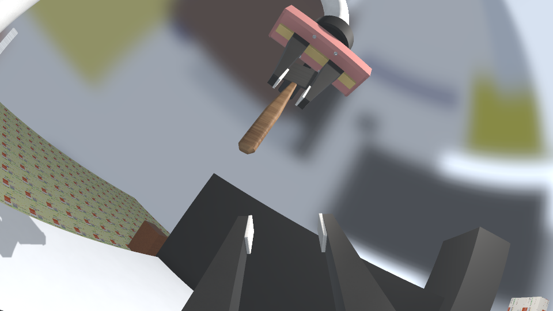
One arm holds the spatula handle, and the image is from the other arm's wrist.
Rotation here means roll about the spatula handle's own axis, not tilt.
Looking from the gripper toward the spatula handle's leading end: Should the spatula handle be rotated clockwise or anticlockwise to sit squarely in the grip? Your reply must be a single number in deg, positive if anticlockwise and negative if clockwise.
18
